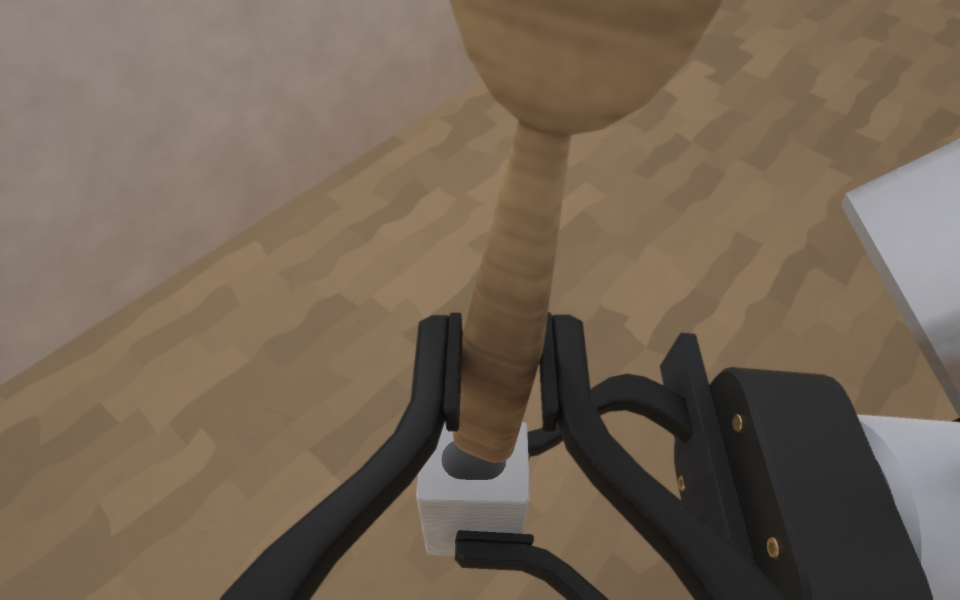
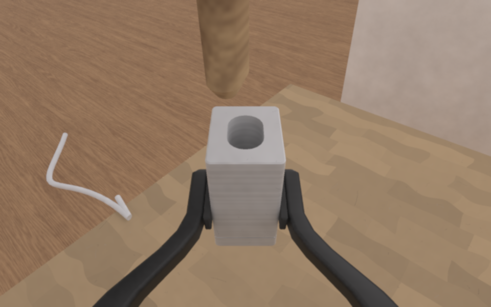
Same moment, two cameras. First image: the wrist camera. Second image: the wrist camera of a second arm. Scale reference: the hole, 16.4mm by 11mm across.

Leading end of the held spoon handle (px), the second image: x=228, y=89
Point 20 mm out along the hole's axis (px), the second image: x=245, y=70
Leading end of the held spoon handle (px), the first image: x=482, y=447
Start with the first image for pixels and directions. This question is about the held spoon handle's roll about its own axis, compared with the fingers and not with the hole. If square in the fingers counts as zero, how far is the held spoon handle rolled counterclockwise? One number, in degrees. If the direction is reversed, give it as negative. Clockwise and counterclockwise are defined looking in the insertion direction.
-20
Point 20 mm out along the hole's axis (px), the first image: x=474, y=420
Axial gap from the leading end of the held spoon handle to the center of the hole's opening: 15.4 mm
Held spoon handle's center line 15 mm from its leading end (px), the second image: x=225, y=34
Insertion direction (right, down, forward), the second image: [0.00, 0.74, 0.68]
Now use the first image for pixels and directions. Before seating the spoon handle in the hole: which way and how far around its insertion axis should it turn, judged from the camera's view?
counterclockwise 20°
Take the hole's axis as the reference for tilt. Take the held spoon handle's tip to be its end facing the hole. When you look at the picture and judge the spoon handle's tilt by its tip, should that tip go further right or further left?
The tip should go further right.
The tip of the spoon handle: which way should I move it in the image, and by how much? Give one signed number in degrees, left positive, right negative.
-4°
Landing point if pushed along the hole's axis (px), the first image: x=481, y=475
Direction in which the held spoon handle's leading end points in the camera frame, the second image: [0.01, 0.69, 0.73]
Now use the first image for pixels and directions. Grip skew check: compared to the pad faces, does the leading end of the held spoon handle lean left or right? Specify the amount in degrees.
6° left
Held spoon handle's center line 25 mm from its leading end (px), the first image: x=493, y=390
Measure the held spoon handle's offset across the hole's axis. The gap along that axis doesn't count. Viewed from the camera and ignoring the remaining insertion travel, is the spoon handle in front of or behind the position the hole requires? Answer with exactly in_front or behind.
in_front
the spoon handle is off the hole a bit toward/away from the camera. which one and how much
toward, 4.4 mm
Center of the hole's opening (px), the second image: x=245, y=131
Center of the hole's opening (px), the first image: x=474, y=458
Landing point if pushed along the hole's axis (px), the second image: x=230, y=135
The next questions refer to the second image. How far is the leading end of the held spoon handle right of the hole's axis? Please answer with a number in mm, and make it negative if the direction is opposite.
-4.4
